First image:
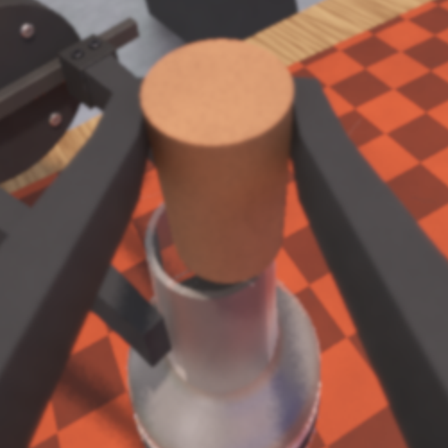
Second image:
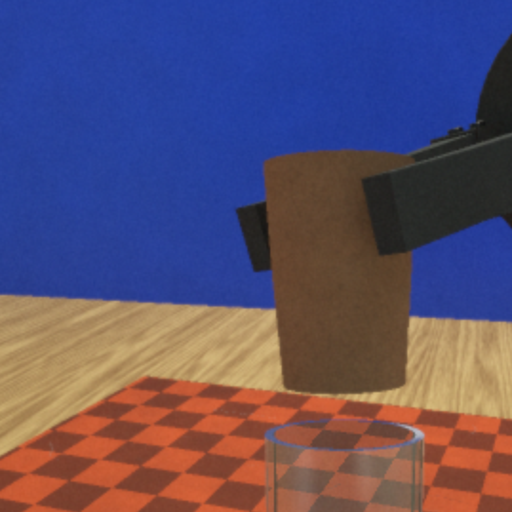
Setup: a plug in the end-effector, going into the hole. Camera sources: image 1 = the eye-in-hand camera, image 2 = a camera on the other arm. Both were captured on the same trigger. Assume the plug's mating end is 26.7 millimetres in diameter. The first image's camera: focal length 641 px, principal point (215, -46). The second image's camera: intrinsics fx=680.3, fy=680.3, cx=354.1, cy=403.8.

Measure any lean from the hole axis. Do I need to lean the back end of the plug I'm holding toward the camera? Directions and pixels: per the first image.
Yes.
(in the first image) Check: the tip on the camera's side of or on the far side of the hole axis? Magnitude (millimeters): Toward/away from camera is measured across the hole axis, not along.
5 mm to the camera's side
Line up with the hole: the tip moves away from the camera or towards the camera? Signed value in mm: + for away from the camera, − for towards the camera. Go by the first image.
5
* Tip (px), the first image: (228, 230)
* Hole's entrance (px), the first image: (209, 234)
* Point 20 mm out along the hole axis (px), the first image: (203, 178)
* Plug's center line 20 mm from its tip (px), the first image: (223, 167)
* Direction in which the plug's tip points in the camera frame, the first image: [0.06, 0.86, 0.51]
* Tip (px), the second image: (344, 384)
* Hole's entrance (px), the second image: (344, 433)
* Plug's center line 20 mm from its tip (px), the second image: (342, 281)
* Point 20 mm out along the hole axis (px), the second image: (345, 327)
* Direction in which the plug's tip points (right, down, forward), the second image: [0.02, 0.98, 0.18]
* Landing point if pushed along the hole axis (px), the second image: (344, 426)
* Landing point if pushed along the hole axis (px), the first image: (230, 253)
